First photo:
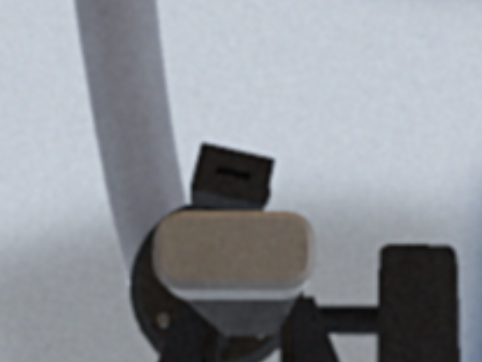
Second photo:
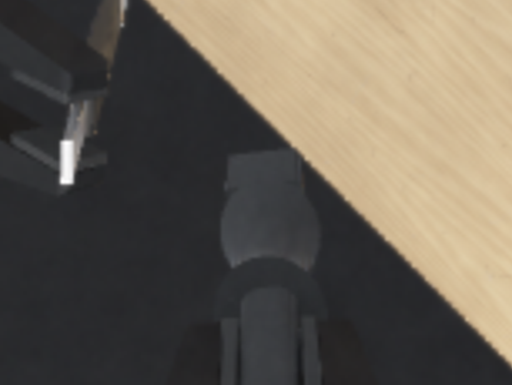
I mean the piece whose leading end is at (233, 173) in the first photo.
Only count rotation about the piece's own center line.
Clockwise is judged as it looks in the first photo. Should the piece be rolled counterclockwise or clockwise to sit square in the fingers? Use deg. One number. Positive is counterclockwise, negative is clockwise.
6
